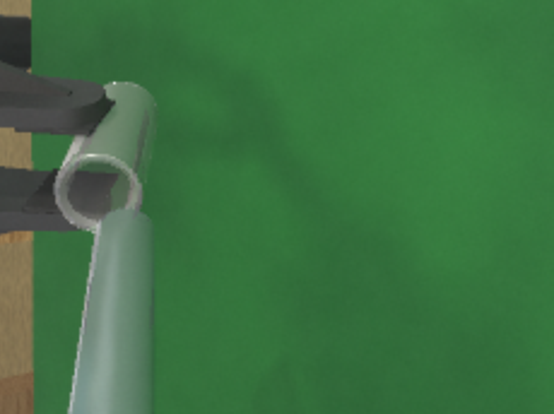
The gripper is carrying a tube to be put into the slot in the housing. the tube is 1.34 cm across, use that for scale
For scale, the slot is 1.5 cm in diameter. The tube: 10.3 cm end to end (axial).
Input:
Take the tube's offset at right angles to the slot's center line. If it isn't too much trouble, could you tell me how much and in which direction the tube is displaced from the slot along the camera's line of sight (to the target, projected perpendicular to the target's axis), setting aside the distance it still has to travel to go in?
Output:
5.4 mm away from the camera

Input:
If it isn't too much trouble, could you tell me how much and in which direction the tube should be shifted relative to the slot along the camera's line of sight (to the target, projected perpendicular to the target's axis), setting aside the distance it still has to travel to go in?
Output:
5.4 mm toward the camera

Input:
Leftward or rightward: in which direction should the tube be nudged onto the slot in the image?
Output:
Leftward

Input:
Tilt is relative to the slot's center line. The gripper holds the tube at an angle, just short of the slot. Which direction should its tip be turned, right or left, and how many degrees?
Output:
Right, 4 degrees

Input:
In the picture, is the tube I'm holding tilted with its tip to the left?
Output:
Yes
